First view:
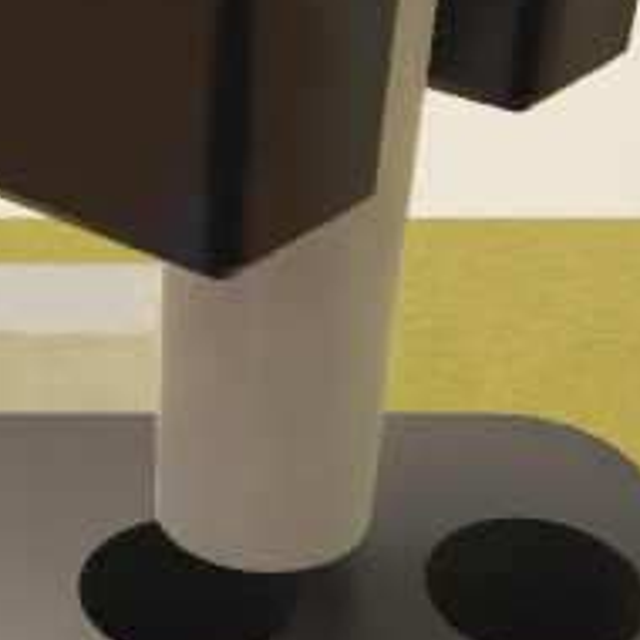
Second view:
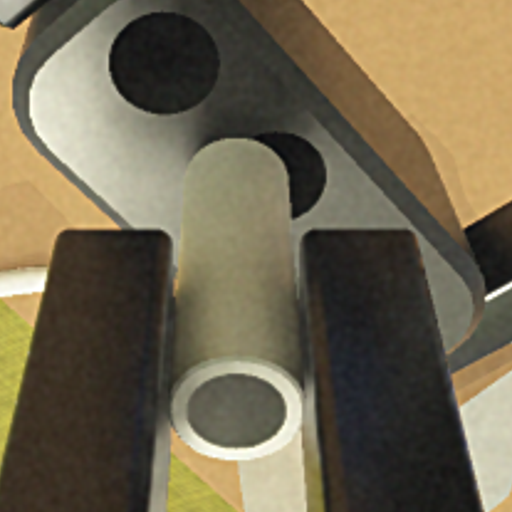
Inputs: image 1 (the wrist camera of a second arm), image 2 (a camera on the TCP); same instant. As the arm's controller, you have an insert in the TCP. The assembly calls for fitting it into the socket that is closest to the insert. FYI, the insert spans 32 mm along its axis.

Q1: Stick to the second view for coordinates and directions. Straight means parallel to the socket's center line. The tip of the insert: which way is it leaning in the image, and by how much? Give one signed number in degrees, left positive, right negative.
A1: -3.0°

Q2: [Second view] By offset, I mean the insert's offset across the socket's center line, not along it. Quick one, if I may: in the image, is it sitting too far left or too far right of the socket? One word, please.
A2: left

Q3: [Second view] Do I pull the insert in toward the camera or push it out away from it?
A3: Push it out away from the camera, 1.6 mm.
